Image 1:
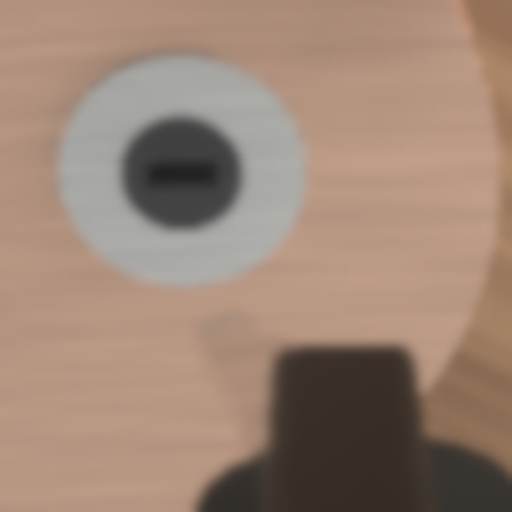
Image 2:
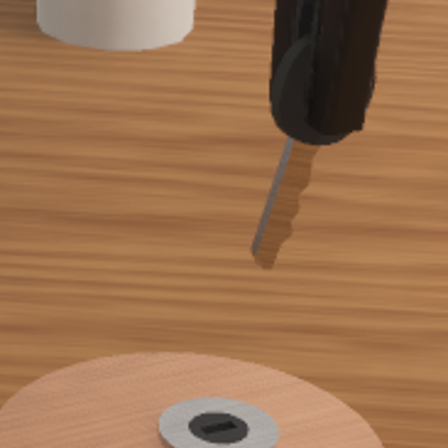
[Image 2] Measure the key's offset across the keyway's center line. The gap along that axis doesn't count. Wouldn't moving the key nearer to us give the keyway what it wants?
Yes
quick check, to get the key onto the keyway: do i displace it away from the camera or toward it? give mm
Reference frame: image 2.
toward the camera, 4.4 mm
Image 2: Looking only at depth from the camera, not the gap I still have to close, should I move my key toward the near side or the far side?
Toward the near side.
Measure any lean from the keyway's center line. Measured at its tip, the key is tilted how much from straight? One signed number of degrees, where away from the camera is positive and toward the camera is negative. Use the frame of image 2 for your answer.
-12.3°
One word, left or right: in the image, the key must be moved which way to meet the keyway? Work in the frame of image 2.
left
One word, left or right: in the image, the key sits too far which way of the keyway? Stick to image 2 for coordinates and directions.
right
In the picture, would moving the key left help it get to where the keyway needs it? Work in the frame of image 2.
Yes
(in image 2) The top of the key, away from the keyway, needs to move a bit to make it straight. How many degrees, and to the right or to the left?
11.8° to the left
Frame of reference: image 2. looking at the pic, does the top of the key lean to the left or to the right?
right
